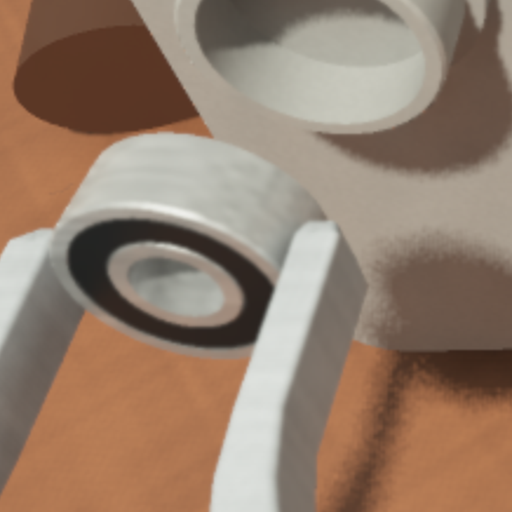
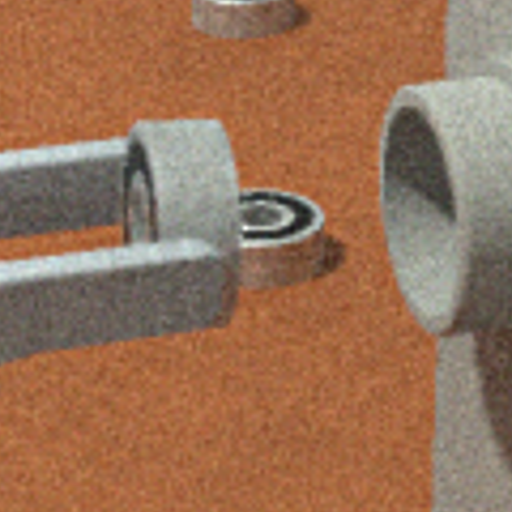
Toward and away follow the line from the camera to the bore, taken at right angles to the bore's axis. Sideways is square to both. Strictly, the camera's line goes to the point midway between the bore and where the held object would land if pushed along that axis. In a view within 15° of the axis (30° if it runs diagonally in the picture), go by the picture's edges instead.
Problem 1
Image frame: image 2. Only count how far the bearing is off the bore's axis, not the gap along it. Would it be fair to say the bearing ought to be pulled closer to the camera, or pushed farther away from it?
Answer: pulled

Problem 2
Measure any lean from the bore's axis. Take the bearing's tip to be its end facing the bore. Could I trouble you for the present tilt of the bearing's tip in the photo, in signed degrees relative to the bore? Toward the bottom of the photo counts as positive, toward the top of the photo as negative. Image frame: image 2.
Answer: +4°

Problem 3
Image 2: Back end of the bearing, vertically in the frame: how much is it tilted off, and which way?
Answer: 4°, up

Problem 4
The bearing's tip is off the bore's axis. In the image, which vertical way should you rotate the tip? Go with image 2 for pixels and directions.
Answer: Up

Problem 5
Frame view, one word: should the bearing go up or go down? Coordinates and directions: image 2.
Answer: down
